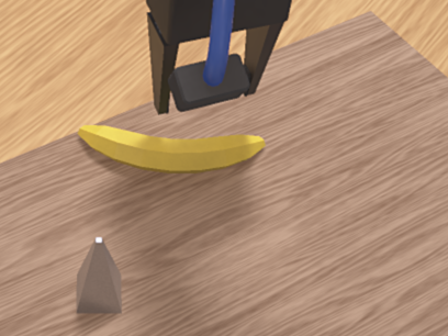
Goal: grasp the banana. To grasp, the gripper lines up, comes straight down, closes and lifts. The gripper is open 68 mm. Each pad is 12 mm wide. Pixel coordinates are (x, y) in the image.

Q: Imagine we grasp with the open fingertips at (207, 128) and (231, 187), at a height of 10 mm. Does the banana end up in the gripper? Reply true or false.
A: true
